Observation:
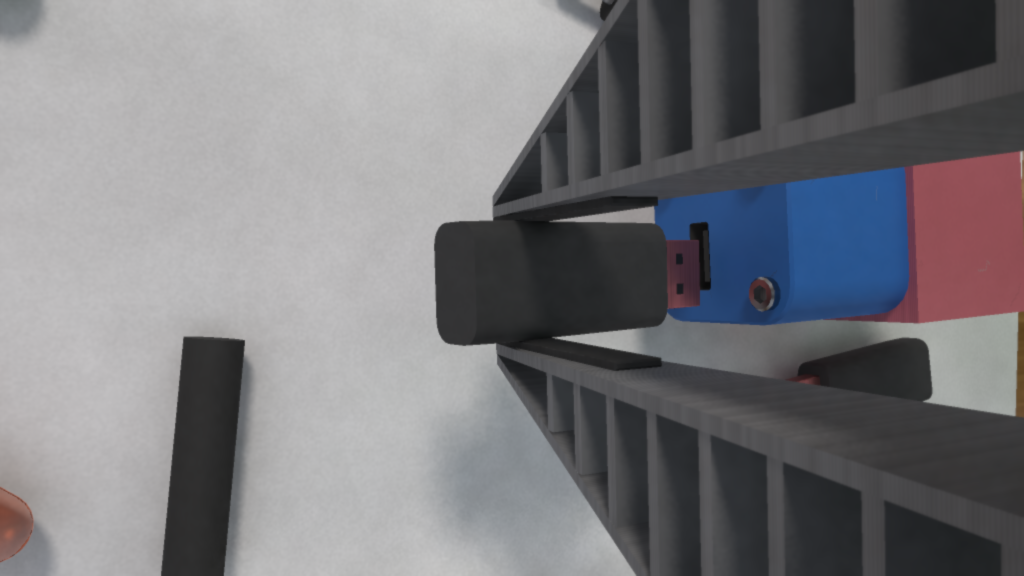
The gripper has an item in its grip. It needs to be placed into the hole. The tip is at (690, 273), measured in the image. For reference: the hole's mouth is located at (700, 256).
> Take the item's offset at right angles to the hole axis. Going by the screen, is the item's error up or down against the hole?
The error is down on the screen.
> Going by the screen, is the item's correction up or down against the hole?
The correction is up on the screen.
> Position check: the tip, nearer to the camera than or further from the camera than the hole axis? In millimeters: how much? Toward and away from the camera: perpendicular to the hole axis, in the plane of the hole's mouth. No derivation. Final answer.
Nearer, 2.3 mm
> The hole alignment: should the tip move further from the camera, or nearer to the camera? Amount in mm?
Further, 2.3 mm
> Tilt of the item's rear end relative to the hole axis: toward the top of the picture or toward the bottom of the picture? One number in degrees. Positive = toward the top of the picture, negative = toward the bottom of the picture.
0
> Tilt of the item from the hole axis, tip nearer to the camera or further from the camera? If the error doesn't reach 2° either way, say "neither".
Further
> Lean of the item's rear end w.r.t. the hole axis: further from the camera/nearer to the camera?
Nearer
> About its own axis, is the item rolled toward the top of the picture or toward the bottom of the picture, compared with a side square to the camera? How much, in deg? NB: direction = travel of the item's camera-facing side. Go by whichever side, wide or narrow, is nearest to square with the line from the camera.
Down, 2°
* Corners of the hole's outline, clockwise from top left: (689, 223), (708, 221), (711, 290), (692, 290)
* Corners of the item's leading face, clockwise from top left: (680, 240), (699, 239), (701, 306), (681, 305)
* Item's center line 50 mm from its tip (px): (464, 283)
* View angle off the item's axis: 39°
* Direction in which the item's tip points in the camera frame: [0.78, -0.04, 0.62]
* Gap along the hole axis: 4.5 mm
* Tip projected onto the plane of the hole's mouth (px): (709, 272)
